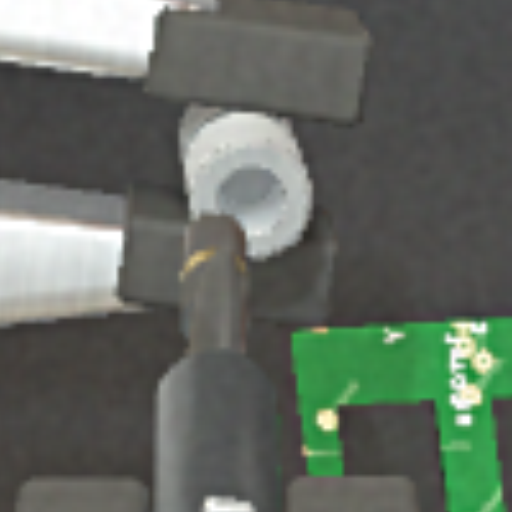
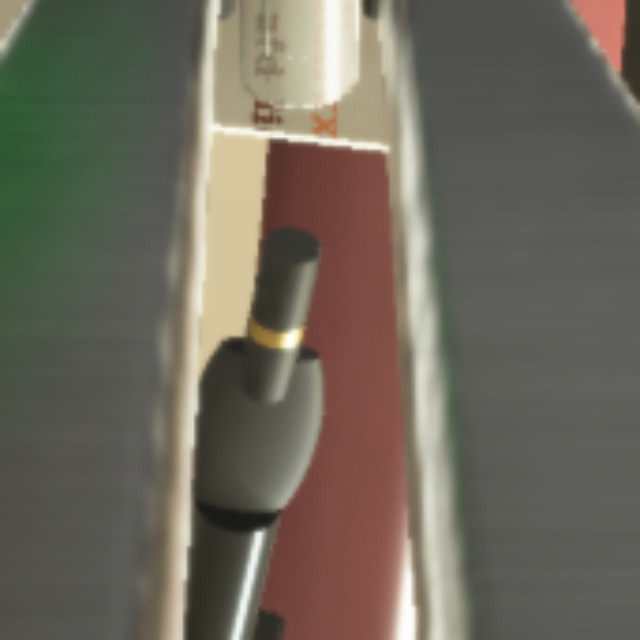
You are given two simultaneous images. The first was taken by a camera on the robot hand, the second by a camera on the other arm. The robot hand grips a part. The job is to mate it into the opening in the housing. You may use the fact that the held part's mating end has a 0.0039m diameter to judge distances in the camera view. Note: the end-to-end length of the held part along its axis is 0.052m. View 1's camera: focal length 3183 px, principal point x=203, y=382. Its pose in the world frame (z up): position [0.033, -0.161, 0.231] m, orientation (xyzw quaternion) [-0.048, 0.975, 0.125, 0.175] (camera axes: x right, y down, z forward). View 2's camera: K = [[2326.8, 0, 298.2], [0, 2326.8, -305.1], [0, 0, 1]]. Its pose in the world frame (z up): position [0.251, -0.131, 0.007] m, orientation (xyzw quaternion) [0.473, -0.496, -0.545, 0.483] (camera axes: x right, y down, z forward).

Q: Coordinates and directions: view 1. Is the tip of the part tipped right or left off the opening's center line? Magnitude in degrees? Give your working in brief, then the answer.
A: Tip at x=214, y=240
30 mm back along its center line: x=216, y=463
If it were straight, that would be at x=238, y=368
The difference has a component of 21.1 px left
At about 19.39 px/mm, that's 21.1 / 19.39 = 1.1 mm
Its back end leans asin(1.1 / 30) = 2° that way, so its tip points right
Final answer: Right, 2°
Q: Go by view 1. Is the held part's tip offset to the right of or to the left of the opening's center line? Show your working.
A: Tip at x=214, y=240, opening at x=251, y=201
Gap along the axis ≈ 11.7 mm
Pushed straight in, it lands at x=207, y=200
Its miss has a component of 44.2 px left
Scale that way ≈ 15.63 px/mm
Offset = 44.2 / 15.63 = 2.8 mm
Final answer: Left
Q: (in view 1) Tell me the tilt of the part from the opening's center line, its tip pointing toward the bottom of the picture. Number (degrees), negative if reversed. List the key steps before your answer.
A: Tip at x=214, y=240
30 mm back along its center line: x=216, y=463
If it were straight, that would be at x=238, y=368
The difference has a component of 96.3 px toward the bottom of the picture
At about 18.67 px/mm, that's 96.3 / 18.67 = 5.2 mm
Its back end leans asin(5.2 / 30) = 10° that way, so its tip points toward the top of the picture
Final answer: -10
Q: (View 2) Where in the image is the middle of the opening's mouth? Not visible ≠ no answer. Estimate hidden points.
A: x=298, y=77
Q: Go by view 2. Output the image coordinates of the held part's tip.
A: x=293, y=244
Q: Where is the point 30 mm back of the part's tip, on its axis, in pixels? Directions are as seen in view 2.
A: x=221, y=568
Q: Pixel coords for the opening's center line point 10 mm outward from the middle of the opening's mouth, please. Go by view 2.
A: x=298, y=197
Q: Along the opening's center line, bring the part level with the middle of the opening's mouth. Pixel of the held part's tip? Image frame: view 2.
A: x=293, y=102
